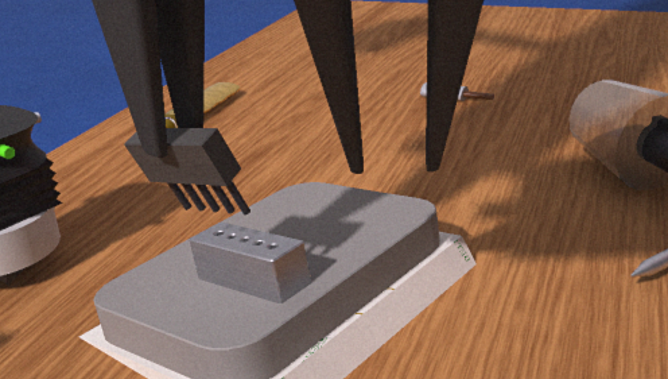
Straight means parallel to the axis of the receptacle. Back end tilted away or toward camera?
toward
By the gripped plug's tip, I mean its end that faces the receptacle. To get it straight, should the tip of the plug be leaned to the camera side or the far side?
Lean it 12° to the camera side.
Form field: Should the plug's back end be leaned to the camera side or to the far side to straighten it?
The back end should be leaned 12° to the far side.
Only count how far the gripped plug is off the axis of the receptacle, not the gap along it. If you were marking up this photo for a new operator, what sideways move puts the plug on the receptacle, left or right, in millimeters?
Right, 5.2 mm
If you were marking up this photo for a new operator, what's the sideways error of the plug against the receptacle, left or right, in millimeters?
Left, 5.2 mm
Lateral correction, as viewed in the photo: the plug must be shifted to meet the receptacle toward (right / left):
Right
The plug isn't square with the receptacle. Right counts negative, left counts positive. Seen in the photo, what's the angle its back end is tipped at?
17°
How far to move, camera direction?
6.0 mm away from the camera.
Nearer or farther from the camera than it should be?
nearer
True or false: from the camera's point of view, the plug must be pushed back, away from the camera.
True
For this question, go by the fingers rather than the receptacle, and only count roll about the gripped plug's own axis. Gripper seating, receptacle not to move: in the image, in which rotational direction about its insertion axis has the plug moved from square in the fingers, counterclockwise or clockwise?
Counterclockwise
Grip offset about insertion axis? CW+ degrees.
-5°
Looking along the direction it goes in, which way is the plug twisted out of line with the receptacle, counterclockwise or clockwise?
It's twisted 6° counterclockwise out of line.
